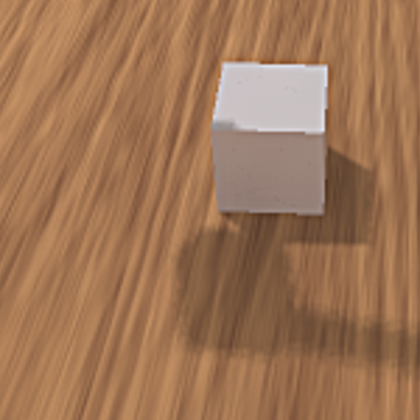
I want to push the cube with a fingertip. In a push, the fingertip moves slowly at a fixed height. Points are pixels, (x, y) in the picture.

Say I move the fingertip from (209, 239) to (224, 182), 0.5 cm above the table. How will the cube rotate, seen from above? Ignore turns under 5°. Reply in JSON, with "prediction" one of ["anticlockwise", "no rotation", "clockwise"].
{"prediction": "clockwise"}

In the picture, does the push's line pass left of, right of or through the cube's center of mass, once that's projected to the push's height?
Left of it

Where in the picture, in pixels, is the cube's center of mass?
(273, 137)

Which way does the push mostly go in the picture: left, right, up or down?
up
